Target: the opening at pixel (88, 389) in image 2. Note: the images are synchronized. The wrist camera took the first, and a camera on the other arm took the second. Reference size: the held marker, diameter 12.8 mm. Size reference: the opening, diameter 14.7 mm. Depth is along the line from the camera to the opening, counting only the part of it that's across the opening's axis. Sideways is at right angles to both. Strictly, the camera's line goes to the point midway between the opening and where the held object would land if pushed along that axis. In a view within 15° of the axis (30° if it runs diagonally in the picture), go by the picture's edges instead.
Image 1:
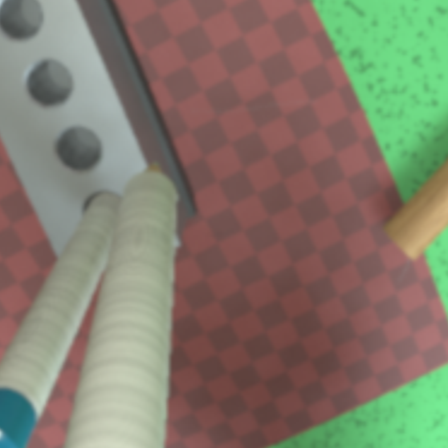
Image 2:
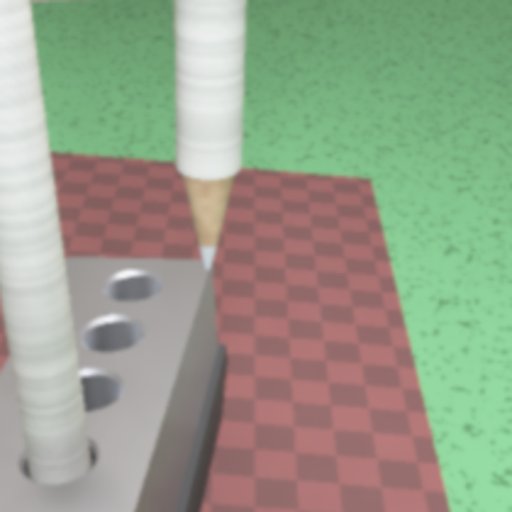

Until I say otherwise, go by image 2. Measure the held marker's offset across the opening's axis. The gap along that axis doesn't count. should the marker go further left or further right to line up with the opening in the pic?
further left

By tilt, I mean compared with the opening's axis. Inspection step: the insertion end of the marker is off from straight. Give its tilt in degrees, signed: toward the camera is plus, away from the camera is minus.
-4°

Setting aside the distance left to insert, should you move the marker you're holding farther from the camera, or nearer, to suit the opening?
Farther

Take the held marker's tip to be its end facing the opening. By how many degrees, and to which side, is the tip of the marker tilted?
3° to the left

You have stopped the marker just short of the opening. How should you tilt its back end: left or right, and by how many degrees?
Left, 3°

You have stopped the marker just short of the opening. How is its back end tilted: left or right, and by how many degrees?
Right, 3°
